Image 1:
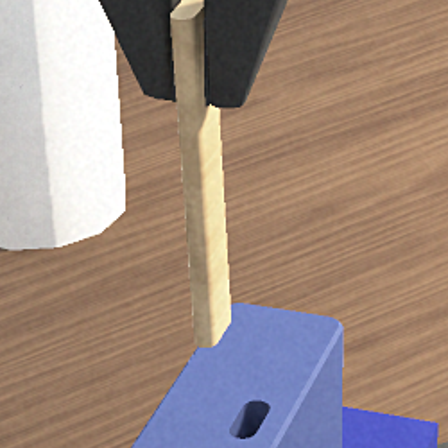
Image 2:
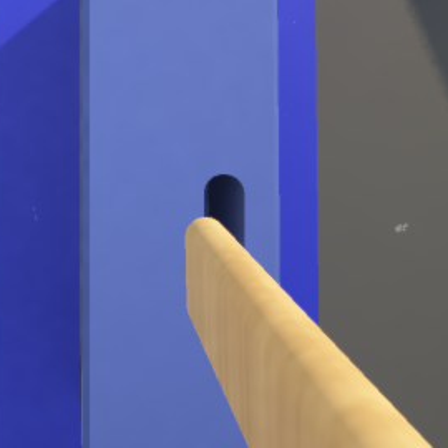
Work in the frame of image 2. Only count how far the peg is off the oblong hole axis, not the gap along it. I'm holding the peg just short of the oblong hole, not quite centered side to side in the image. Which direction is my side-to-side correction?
Rightward.

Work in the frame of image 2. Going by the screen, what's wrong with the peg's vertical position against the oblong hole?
It's low

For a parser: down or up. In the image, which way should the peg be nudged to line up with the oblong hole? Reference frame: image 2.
up

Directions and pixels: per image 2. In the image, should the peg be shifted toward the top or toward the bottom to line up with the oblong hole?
Toward the top
